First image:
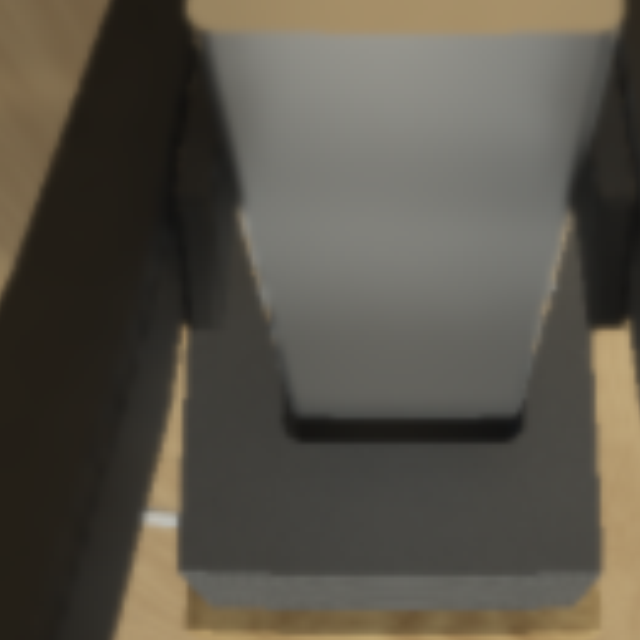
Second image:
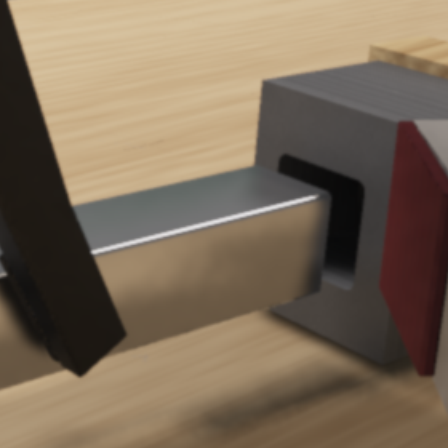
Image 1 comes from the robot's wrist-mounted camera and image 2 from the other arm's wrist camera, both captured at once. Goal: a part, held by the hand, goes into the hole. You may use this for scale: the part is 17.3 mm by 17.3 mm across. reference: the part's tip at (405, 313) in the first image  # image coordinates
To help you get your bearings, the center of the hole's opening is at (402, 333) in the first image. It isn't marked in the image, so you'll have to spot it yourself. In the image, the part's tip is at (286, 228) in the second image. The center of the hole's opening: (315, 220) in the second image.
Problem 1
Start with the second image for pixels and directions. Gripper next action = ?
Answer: It's lined up and straight, so guide it straight in.
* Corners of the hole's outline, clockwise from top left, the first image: (286, 224), (518, 225), (525, 442), (281, 442)
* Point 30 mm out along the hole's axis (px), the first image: (401, 229)
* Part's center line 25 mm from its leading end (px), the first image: (404, 220)
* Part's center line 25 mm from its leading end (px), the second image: (171, 258)
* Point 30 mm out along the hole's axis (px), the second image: (181, 255)
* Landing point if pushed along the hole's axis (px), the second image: (314, 220)
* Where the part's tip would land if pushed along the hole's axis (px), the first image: (405, 333)

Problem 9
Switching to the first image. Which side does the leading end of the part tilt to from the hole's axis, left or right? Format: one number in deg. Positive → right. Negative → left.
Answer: 0
